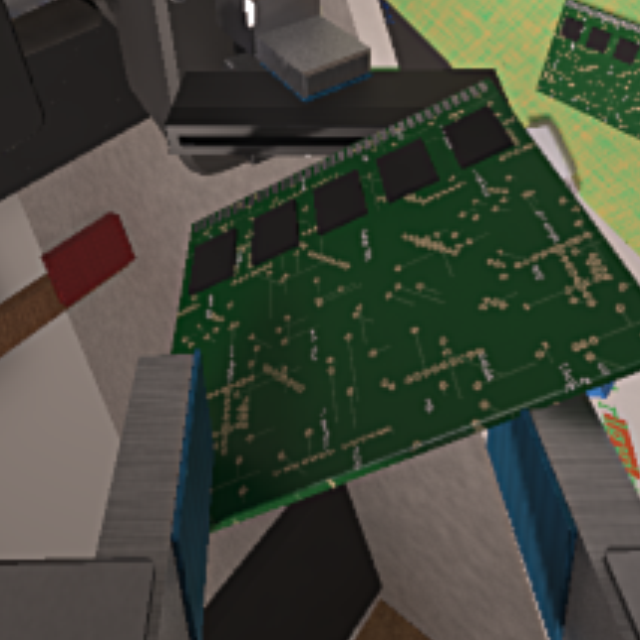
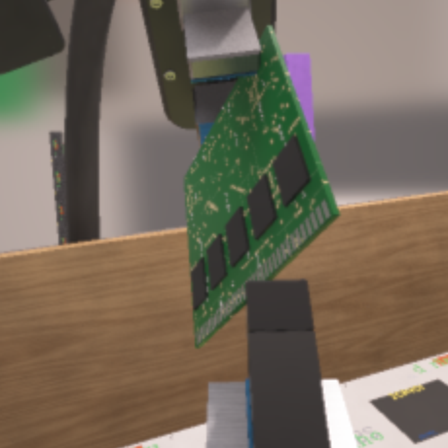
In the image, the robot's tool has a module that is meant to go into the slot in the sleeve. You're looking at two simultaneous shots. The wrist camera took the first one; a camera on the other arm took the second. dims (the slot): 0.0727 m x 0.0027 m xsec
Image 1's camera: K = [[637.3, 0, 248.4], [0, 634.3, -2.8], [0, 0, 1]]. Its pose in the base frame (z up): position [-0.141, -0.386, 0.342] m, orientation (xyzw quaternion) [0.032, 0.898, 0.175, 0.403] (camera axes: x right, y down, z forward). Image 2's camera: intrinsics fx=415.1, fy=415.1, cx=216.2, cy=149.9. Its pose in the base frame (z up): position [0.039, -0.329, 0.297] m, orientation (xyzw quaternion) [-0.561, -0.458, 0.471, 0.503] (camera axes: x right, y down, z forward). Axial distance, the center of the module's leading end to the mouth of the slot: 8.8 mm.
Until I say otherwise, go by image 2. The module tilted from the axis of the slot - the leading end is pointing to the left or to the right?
Right
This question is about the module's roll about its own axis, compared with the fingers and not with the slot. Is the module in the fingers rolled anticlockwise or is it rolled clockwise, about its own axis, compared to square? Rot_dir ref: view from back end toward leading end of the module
Anticlockwise
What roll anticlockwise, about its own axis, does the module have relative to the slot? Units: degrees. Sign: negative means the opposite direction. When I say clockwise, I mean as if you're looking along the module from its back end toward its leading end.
27
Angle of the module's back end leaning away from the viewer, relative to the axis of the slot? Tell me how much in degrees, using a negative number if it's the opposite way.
6
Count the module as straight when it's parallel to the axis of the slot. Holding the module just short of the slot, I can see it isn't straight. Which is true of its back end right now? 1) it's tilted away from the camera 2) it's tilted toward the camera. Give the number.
1
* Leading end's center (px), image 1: [334, 156]
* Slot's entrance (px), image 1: [335, 142]
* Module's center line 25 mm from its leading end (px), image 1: [348, 237]
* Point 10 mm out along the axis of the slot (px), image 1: [334, 171]
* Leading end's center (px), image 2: [250, 297]
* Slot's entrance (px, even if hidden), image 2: [267, 337]
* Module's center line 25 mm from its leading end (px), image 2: [236, 210]
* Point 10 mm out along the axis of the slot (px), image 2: [263, 292]
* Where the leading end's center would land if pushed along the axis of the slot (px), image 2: [253, 337]
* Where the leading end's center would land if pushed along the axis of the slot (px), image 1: [334, 131]
